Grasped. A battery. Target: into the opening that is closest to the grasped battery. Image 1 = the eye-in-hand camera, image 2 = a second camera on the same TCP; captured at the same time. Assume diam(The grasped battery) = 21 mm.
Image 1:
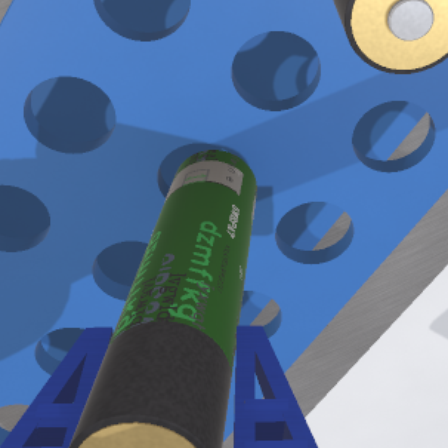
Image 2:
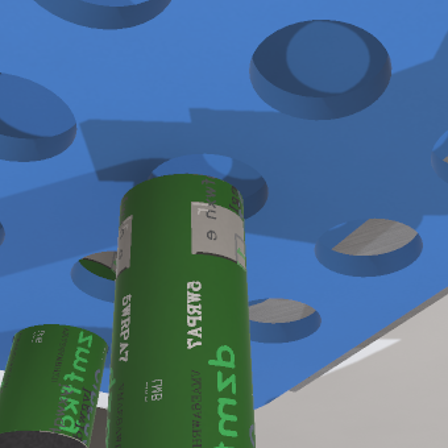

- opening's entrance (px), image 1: (199, 178)
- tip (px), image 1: (215, 186)
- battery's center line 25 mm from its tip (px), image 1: (198, 253)
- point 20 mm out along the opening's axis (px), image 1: (193, 236)
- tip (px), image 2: (182, 203)
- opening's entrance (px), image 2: (207, 191)
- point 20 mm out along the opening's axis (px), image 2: (196, 294)
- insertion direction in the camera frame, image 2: [-0.03, -0.71, 0.71]
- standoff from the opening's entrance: 3 mm
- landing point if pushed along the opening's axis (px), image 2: (184, 190)
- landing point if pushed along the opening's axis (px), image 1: (216, 179)
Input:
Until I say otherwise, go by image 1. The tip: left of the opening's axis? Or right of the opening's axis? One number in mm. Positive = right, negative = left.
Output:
4
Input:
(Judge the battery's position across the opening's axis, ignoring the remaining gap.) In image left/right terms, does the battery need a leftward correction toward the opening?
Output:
Yes
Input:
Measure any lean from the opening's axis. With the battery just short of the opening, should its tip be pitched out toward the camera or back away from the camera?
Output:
Out toward the camera
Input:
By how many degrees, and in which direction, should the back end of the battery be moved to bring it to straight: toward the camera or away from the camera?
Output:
5.6°, away from the camera
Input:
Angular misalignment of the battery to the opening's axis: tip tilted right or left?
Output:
right
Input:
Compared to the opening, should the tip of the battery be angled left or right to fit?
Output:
Left.
